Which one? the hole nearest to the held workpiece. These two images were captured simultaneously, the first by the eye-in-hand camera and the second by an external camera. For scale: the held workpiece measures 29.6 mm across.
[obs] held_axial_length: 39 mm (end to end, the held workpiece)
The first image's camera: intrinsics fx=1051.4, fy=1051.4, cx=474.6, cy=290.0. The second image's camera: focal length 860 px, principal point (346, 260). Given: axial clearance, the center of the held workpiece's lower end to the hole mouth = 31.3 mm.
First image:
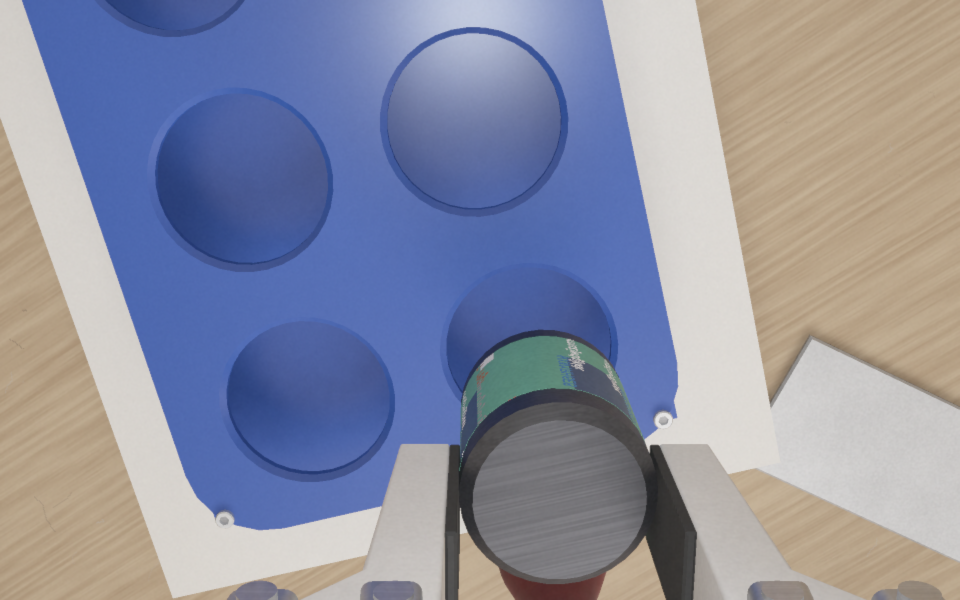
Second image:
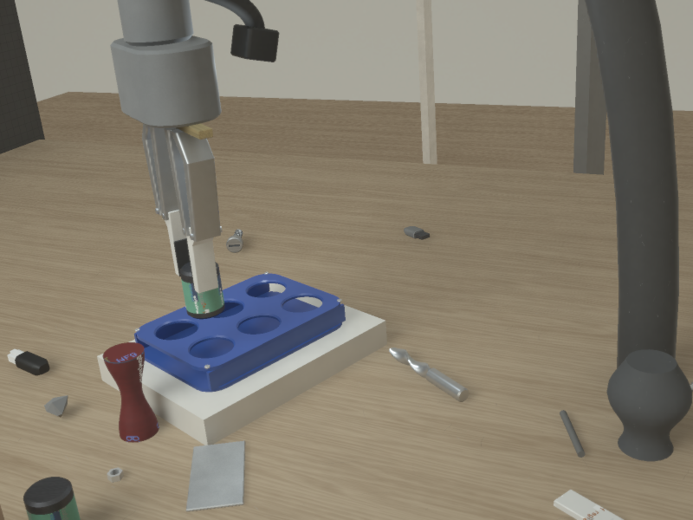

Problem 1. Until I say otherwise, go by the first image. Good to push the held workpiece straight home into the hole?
Yes. It's lined up and straight, so push it straight in.

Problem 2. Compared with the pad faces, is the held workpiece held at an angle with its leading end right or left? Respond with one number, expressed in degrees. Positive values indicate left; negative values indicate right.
0
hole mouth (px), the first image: (529, 349)
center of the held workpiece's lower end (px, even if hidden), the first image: (541, 403)
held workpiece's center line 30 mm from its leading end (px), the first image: (554, 474)
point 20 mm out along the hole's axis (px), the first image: (534, 381)
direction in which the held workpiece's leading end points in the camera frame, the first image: [-0.01, -0.26, 0.96]
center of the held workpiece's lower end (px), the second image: (206, 311)
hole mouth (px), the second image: (211, 346)
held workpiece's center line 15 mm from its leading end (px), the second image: (203, 294)
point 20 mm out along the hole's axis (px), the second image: (208, 324)
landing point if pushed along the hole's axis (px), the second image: (211, 346)
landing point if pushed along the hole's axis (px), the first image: (532, 350)
